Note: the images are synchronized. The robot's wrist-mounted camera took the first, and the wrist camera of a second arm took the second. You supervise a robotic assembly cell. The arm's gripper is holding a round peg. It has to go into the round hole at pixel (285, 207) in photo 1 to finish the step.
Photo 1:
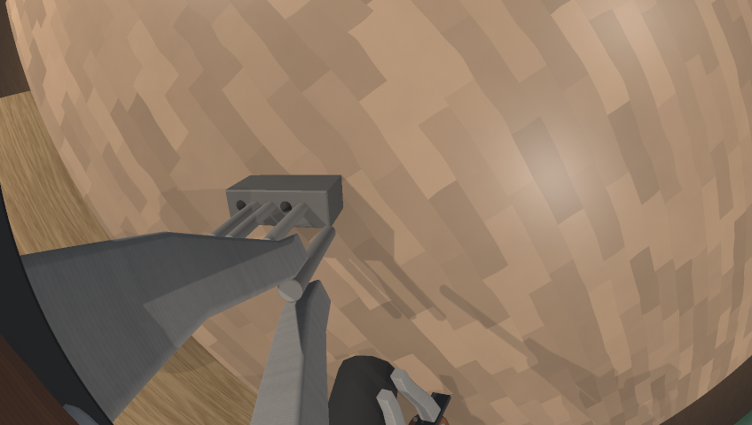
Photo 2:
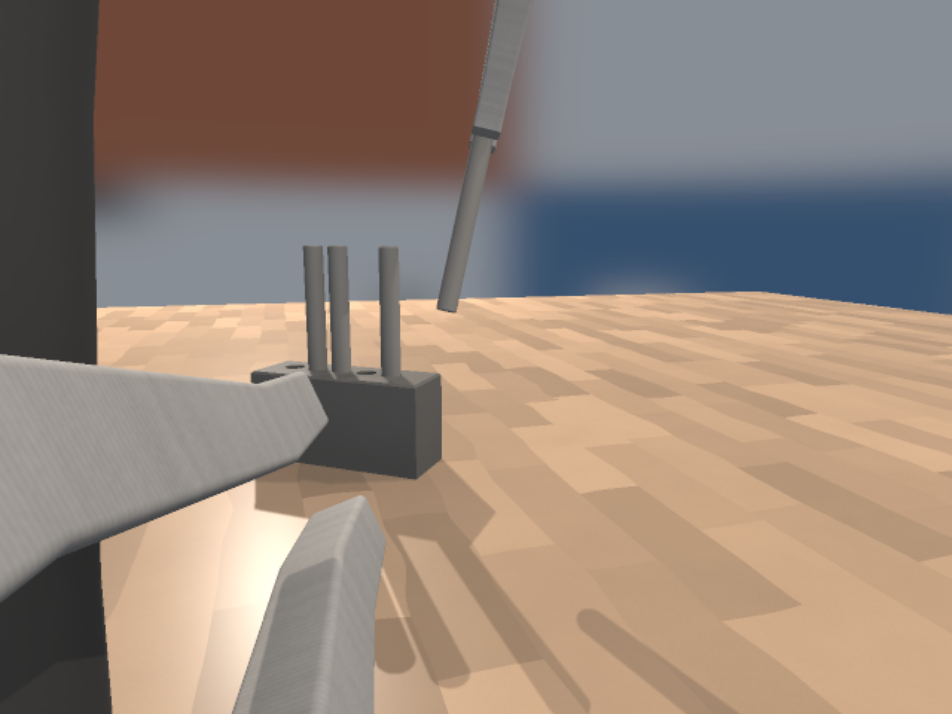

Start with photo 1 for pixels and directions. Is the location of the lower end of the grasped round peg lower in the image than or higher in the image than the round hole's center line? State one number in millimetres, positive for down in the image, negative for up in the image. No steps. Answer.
2.1

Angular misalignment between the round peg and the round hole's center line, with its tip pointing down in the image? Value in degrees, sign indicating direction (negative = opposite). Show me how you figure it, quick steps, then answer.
Tip at (328, 232)
50 mm back along its center line: (309, 261)
If it were straight, that would be at (295, 286)
The difference has a component of 24.7 px up in the image
At about 2.16 px/mm, that's 24.7 / 2.16 = 11.4 mm
Its back end leans asin(11.4 / 50) = 13° that way, so its tip points down in the image
Answer: 13

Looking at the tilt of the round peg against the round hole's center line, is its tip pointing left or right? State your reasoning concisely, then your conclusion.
Tip at (328, 232)
50 mm back along its center line: (309, 261)
If it were straight, that would be at (295, 286)
The difference has a component of 16.0 px right
At about 2.4 px/mm, that's 16.0 / 2.4 = 6.7 mm
Its back end leans asin(6.7 / 50) = 8° that way, so its tip points left
Answer: left
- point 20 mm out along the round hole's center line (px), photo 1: (272, 219)
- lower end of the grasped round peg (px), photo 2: (446, 311)
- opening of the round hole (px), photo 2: (366, 372)
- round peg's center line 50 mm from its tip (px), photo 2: (474, 178)
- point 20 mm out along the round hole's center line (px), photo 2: (364, 323)
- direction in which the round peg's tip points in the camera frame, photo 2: [-0.21, 0.98, 0.02]
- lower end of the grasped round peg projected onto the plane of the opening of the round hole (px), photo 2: (446, 381)
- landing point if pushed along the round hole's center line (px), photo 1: (340, 213)

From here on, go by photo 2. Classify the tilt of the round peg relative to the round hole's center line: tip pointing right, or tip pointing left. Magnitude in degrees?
left, 13°

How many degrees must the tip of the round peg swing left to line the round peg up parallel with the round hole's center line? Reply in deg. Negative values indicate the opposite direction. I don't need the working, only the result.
-13

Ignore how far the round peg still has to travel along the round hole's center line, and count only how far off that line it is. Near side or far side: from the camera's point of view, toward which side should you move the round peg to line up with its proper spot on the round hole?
Far side

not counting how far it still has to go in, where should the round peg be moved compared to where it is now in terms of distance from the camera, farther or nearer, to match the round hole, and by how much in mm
farther, 18.2 mm
